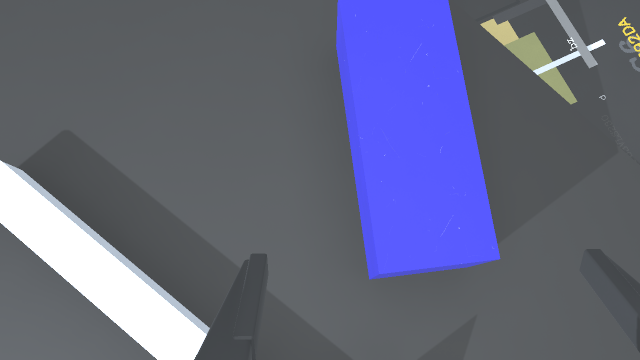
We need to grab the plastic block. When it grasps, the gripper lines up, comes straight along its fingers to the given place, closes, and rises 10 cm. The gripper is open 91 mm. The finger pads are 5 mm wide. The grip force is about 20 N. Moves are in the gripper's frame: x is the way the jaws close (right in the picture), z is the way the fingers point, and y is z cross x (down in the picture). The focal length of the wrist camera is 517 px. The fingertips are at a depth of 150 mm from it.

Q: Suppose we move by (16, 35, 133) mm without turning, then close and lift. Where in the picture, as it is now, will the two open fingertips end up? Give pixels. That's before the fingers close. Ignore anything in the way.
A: (323, 173) and (488, 170)

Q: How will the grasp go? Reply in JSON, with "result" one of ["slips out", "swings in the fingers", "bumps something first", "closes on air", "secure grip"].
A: {"result": "secure grip"}

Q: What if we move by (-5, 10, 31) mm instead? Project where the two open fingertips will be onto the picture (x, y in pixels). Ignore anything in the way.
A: (264, 236) and (521, 232)

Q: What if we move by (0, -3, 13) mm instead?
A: (271, 231) and (564, 227)
